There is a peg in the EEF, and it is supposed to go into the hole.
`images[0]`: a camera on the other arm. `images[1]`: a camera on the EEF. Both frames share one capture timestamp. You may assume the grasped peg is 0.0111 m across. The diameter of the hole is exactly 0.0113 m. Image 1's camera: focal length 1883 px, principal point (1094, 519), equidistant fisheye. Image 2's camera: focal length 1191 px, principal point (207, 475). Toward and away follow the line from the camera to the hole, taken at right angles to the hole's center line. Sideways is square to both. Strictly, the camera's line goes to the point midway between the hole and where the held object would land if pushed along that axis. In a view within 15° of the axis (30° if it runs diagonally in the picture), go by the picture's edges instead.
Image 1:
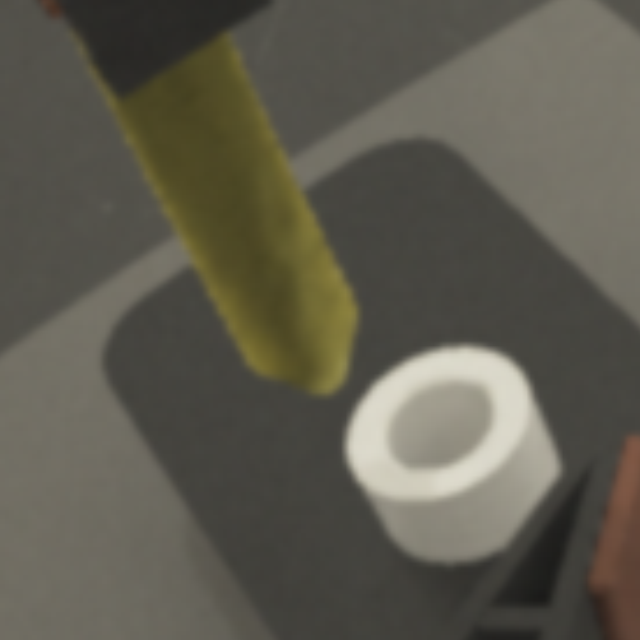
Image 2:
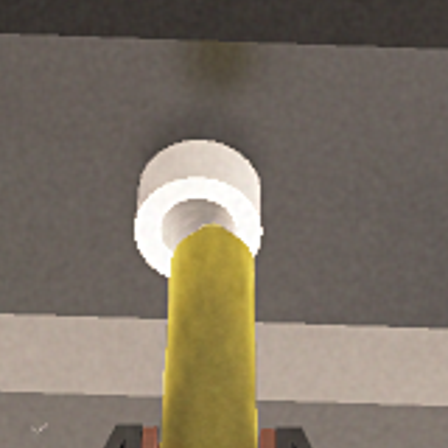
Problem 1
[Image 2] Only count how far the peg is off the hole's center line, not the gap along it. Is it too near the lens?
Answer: Yes
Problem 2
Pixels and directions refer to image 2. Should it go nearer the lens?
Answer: No
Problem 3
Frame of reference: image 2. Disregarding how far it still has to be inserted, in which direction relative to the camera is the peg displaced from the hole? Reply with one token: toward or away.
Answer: toward
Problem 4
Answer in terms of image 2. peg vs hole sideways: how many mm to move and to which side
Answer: 2 mm, left
